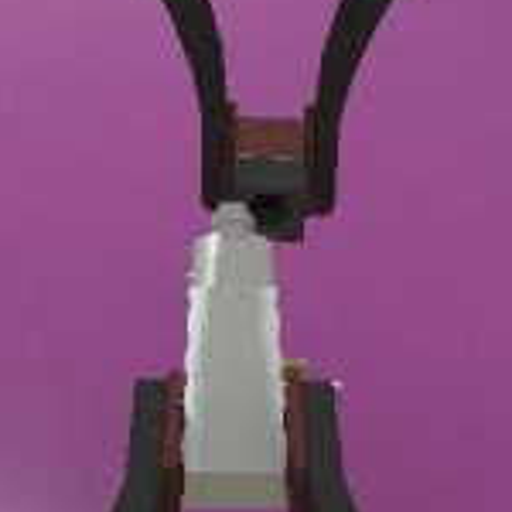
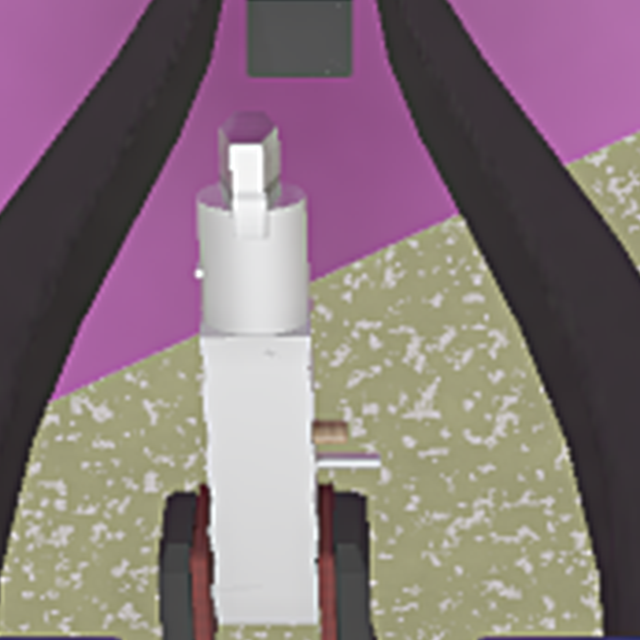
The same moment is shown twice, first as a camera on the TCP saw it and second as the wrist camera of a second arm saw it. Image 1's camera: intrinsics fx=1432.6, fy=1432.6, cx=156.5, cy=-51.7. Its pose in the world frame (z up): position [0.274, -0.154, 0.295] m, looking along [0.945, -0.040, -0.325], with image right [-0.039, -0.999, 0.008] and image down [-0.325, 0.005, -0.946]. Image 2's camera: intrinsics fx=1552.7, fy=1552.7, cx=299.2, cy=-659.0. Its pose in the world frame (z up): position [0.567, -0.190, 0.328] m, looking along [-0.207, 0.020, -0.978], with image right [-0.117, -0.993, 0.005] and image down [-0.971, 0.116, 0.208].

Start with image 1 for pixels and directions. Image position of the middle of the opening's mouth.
(268, 213)

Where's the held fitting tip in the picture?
(232, 218)

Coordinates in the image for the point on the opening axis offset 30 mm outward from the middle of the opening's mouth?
(267, 325)

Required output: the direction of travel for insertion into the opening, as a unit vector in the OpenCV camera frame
[0.08, -0.31, 0.95]

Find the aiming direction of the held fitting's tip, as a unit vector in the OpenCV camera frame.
[0.05, -0.31, 0.95]

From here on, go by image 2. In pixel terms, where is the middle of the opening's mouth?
(299, 48)

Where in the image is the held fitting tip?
(247, 127)

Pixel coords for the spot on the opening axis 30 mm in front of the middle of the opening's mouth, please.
(299, 300)

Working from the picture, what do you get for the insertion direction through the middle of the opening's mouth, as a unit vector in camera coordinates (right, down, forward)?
[0.00, -0.98, -0.19]

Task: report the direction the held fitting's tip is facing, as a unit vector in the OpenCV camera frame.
[-0.03, -0.98, -0.20]

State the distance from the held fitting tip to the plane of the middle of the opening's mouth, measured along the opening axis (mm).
7.0

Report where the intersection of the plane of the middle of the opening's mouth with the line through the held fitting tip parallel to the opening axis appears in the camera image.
(247, 66)

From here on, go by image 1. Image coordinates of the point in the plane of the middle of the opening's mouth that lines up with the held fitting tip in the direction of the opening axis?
(233, 195)

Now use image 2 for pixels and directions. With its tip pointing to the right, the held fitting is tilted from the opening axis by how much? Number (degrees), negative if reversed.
-1.9

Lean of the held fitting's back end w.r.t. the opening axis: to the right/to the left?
Right

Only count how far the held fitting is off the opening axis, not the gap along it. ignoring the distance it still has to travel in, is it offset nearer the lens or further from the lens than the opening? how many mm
nearer the lens, 2.7 mm

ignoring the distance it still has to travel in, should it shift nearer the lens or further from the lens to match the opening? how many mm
further from the lens, 2.7 mm

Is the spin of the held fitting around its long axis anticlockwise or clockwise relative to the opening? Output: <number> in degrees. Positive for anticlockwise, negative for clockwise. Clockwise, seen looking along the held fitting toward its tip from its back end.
1.7

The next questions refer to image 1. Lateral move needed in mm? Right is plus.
5.3 mm

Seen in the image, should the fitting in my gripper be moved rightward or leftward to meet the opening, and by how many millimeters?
Rightward, 5.3 mm
